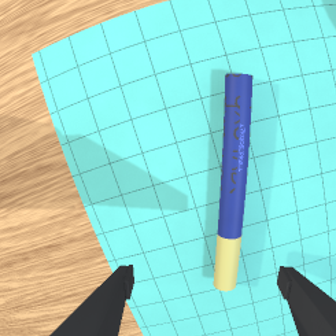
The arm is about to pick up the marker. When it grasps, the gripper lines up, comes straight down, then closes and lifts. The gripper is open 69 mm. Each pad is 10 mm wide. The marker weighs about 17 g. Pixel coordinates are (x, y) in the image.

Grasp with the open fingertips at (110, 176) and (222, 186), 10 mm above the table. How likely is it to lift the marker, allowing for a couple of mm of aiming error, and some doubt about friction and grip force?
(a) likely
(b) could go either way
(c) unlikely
c
